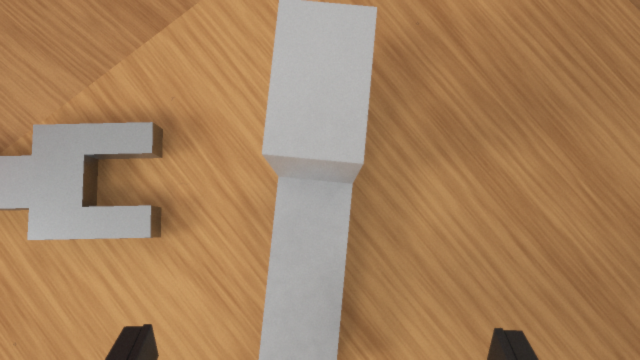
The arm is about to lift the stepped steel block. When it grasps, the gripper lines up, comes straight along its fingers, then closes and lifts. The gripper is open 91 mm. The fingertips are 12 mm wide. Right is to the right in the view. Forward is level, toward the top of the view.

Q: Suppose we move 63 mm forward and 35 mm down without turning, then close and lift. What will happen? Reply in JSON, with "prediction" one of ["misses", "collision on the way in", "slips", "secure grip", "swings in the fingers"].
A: {"prediction": "secure grip"}

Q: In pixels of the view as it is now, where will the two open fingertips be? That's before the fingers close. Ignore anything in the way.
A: [197, 137] and [450, 139]
